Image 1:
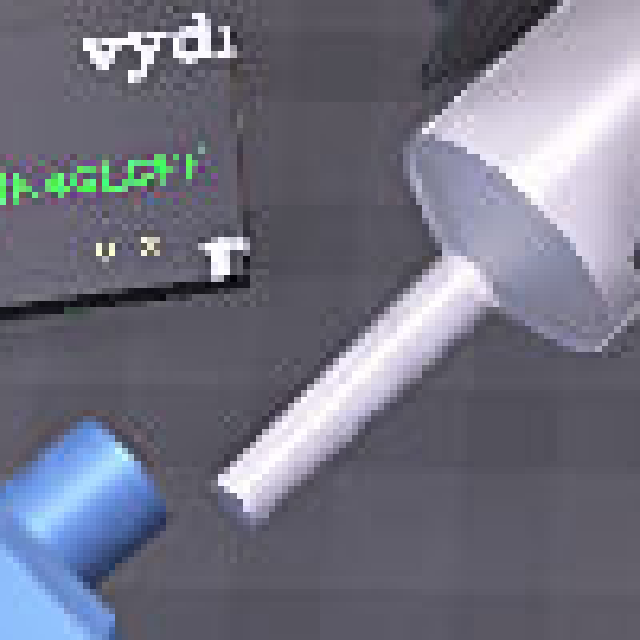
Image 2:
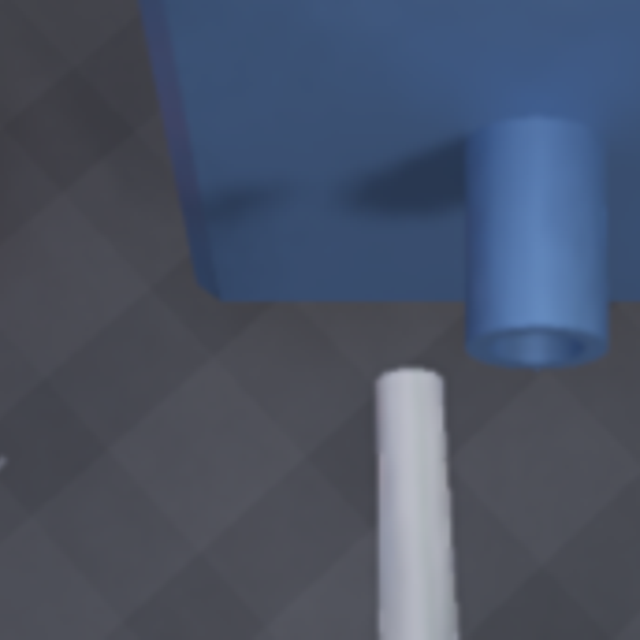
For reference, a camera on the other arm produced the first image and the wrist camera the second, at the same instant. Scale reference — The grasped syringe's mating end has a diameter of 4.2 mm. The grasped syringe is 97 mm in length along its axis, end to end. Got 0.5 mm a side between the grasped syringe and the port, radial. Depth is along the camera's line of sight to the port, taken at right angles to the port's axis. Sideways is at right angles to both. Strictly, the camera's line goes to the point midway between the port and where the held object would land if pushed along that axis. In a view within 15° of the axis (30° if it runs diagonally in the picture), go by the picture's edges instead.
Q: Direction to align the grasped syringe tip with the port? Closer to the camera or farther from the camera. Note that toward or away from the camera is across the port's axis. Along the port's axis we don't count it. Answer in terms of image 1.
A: Farther
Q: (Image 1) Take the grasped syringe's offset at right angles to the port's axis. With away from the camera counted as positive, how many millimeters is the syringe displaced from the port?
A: -4.8 mm
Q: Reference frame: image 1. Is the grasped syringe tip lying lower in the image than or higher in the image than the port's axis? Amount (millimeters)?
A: 5.4 mm lower
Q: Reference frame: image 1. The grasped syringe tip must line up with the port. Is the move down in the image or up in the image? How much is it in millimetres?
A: 5.4 mm up
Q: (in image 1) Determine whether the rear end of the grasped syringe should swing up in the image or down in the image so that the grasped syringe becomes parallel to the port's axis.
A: Down
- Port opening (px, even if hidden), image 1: (125,472)
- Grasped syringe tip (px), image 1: (233,505)
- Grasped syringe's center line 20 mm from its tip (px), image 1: (481,269)
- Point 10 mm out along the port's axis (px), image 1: (258,361)
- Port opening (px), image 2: (537,348)
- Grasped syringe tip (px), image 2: (409,380)
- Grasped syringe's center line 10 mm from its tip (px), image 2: (416,566)
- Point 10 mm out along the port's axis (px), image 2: (540,531)
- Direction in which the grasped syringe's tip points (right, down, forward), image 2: [-0.04, -0.87, 0.50]
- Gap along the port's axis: 2.4 mm
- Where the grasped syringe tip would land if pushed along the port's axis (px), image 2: (409,336)
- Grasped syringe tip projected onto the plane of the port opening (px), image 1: (200,534)
